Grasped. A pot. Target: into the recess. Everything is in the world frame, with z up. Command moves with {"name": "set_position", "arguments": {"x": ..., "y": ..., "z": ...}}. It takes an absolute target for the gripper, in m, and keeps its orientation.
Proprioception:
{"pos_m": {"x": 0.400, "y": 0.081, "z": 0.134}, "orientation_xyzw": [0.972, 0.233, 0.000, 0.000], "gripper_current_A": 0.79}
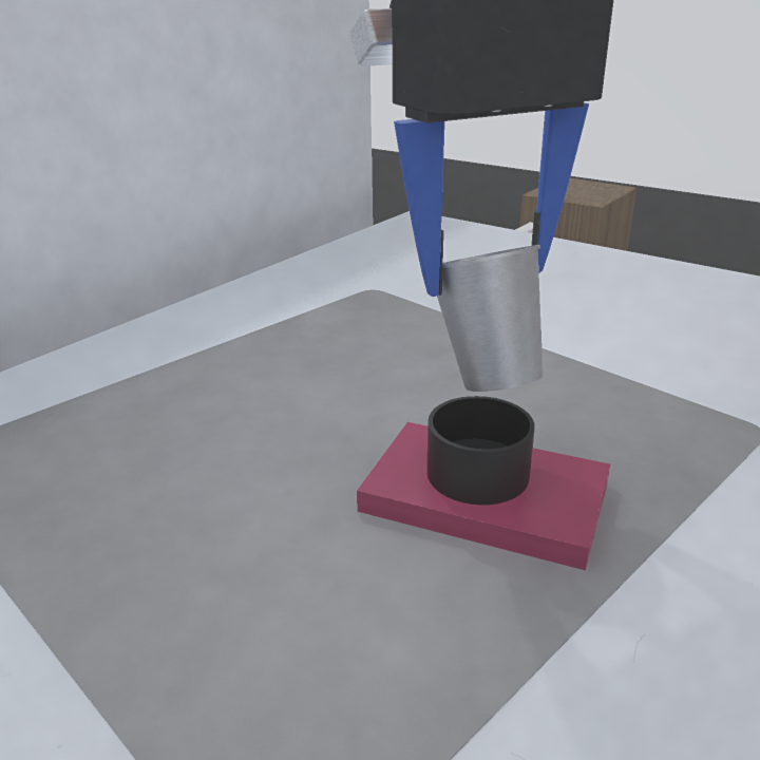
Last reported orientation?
[0.972, 0.233, 0.000, 0.000]
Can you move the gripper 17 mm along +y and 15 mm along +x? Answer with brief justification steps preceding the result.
Now at {"x": 0.400, "y": 0.081, "z": 0.134}
Move by {"x": 0.015, "y": 0.017, "z": 0.000}
x: 0.400 + 0.015 = 0.415
y: 0.081 + 0.017 = 0.098
z: 0.134 + 0.000 = 0.134
Final answer: {"name": "set_position", "arguments": {"x": 0.415, "y": 0.098, "z": 0.134}}
